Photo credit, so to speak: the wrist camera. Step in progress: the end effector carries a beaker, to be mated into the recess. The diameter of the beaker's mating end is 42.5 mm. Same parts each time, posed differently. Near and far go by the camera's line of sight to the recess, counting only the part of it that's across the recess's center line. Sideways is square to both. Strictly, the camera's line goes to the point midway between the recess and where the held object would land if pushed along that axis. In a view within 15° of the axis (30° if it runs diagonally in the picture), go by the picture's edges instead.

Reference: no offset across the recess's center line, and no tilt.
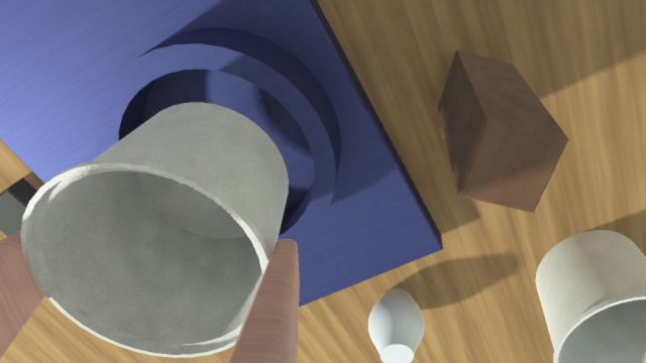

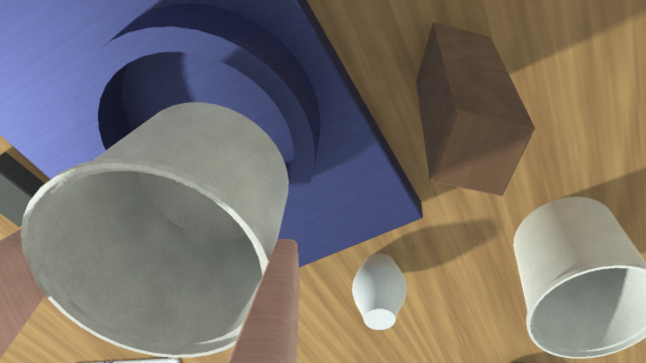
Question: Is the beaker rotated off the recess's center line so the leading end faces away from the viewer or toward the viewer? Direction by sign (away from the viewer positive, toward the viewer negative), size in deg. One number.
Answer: 5

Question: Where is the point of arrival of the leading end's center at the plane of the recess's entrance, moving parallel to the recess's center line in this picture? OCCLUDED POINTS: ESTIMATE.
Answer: (222,154)

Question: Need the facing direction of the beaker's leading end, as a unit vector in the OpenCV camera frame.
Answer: [0.00, -0.58, 0.82]

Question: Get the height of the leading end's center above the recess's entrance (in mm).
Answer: 12.5 mm

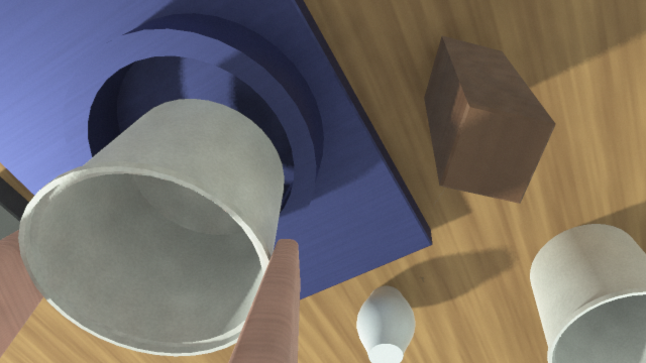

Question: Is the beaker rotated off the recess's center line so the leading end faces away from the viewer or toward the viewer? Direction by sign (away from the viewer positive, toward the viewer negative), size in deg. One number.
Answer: 0

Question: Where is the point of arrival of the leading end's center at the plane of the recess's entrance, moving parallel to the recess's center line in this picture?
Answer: (208,170)

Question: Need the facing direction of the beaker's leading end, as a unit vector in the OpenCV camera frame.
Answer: [-0.02, -0.60, 0.80]

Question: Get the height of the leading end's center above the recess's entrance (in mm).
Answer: 1.5 mm

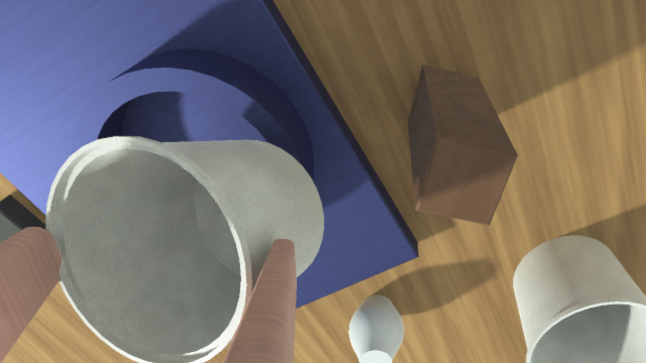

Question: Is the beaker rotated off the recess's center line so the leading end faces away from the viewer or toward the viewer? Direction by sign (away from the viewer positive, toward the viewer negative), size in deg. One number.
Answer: 5

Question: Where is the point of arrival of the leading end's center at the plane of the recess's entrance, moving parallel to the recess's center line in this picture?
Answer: (264,196)

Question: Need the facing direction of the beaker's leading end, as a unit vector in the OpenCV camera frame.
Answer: [0.30, -0.28, 0.91]

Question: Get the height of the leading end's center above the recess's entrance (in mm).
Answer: 10.9 mm

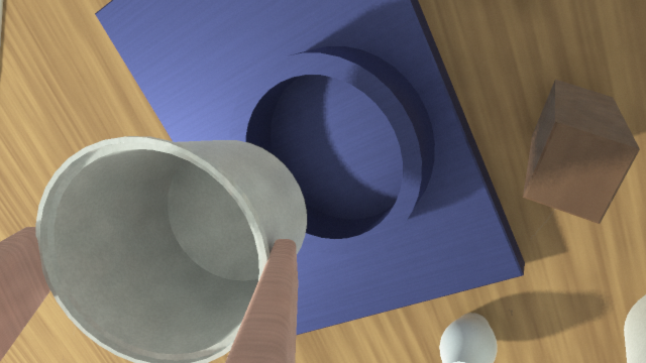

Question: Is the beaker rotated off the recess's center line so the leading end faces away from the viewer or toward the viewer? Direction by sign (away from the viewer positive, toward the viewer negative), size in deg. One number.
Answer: 15

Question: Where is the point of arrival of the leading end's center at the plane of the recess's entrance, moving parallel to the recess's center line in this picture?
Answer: (284,179)

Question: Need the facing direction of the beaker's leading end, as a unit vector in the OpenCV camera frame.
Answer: [0.11, -0.29, 0.95]

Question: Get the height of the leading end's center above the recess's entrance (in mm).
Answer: 31.7 mm

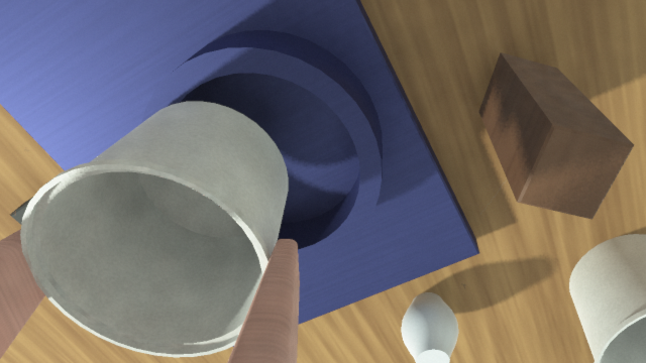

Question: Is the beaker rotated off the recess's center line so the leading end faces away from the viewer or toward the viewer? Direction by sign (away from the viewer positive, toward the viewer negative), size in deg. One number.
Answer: 0

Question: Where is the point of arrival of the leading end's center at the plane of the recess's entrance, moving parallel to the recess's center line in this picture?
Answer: (215,170)

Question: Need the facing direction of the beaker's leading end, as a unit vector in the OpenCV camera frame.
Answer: [0.00, -0.58, 0.81]

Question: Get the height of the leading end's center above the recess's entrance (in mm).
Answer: 3.6 mm

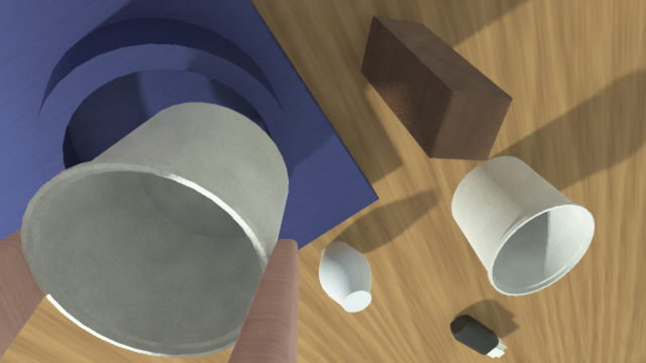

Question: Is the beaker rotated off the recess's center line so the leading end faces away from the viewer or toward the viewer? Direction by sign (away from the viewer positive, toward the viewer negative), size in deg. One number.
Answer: 6

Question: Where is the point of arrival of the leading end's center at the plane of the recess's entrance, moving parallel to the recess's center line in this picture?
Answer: (209,160)

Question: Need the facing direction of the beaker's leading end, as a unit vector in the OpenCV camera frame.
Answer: [0.00, -0.58, 0.82]

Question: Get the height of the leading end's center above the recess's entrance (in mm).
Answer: 9.0 mm

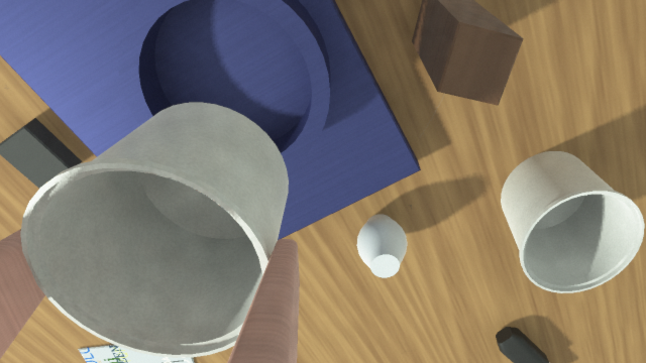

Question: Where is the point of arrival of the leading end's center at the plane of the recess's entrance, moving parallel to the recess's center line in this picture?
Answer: (236,121)

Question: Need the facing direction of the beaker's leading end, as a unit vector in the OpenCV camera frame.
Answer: [0.00, -0.58, 0.82]

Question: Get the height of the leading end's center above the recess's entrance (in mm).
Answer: 42.2 mm
